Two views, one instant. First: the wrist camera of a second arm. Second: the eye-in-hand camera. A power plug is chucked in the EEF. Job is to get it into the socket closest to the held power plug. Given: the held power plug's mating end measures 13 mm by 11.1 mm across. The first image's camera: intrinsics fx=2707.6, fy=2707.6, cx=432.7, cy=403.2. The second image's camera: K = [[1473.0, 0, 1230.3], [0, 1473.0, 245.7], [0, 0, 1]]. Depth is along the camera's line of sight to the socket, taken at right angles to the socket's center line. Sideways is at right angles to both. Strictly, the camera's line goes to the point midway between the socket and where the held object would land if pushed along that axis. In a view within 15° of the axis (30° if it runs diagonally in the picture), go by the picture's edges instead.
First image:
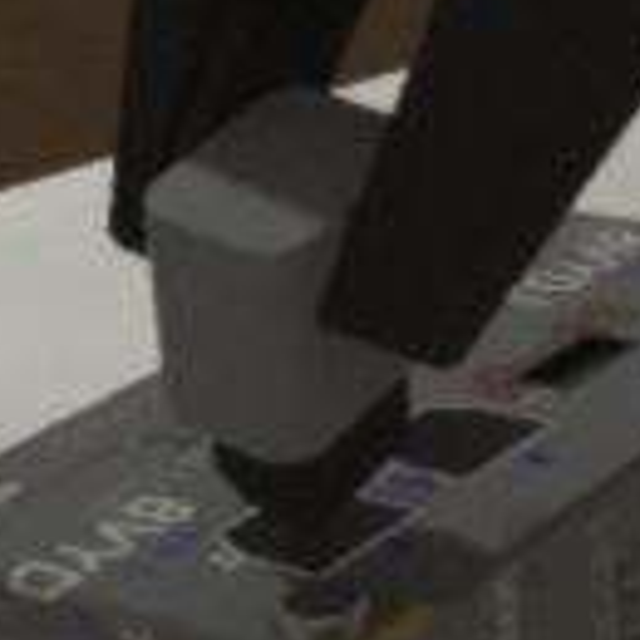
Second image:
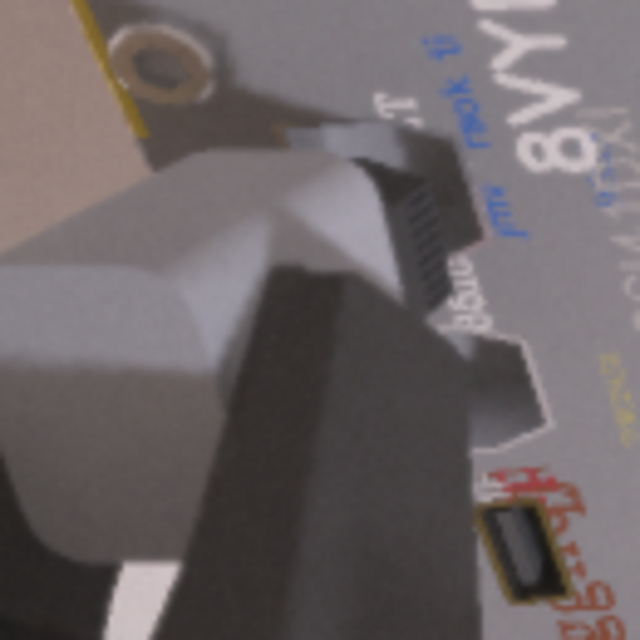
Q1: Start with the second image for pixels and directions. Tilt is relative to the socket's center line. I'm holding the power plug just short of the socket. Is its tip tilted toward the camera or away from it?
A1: Away from the camera.
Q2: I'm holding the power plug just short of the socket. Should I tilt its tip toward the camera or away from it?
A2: Toward the camera.
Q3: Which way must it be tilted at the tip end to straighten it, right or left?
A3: left
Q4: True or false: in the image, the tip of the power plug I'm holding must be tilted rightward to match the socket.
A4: False
